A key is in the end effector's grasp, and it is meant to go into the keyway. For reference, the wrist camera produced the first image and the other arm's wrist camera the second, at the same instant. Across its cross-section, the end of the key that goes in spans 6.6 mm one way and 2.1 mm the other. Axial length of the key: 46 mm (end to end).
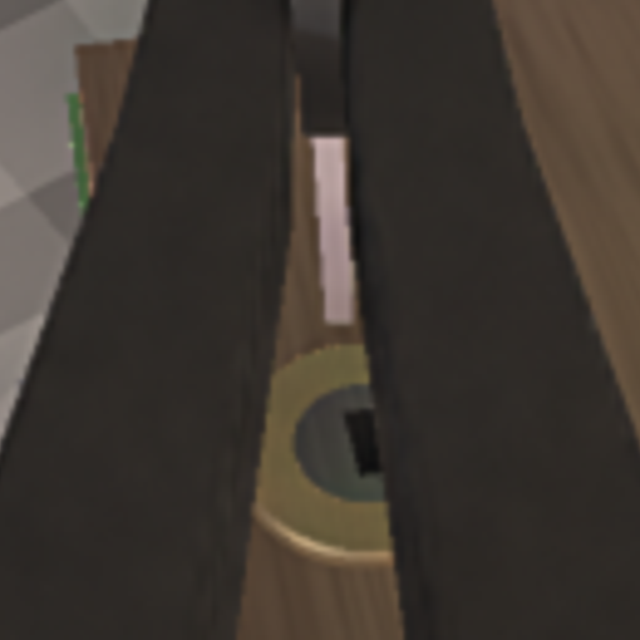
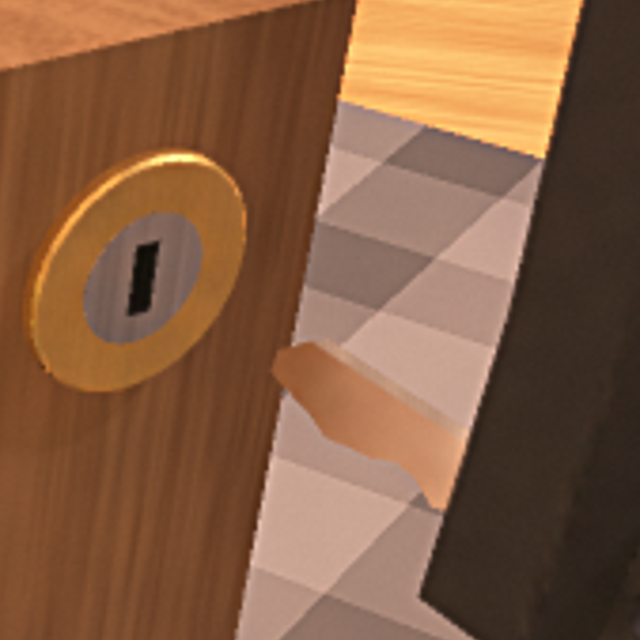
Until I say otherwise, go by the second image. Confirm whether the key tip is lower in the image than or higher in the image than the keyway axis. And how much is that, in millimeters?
Higher, 1.4 mm

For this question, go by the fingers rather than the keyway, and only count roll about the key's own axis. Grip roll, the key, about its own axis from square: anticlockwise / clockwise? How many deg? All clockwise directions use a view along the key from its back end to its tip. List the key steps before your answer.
Across its tip, its midline runs from (279, 370) to (287, 349)
Square in the fingers, that would run from (279, 370) to (287, 349)
So it's rolled about 0°
=> 0°

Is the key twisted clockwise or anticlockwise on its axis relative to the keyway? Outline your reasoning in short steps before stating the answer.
Across its tip, its midline runs from (279, 370) to (287, 349)
Matched to the keyway, that would run from (281, 370) to (285, 349)
So it's rolled about 11° clockwise
=> Clockwise

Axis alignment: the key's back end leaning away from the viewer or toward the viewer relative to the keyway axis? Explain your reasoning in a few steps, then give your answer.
If it were straight, the key would be seen about 51° from end-on
It's seen about 53° from end-on
Its back end leans 53 - 51 = 2° away from the viewer, so its tip points toward the viewer
=> Away
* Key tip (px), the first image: (340, 313)
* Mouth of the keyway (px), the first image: (365, 441)
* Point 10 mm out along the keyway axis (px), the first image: (365, 364)
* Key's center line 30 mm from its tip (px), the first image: (322, 32)
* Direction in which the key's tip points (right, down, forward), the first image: [0.05, 0.83, 0.56]
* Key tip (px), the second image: (283, 359)
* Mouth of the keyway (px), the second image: (142, 278)
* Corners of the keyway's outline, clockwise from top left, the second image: (135, 245), (160, 239), (149, 310), (125, 317)
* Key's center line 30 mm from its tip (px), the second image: (546, 537)
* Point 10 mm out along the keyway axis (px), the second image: (212, 329)
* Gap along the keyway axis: 16.8 mm
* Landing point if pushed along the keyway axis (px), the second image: (163, 272)
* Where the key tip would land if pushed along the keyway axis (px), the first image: (340, 446)
